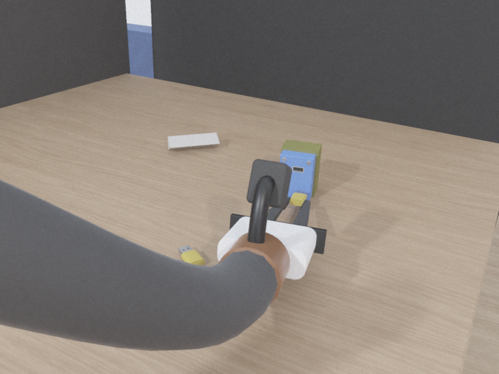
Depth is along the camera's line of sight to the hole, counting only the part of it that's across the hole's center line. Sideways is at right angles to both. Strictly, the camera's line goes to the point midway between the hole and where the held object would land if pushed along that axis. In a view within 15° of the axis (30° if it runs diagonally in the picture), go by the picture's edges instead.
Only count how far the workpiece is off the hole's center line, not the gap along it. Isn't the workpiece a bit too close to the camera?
No
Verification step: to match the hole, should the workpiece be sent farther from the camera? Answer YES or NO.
NO
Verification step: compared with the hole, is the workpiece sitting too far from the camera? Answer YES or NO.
YES
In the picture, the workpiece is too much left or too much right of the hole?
Too much right
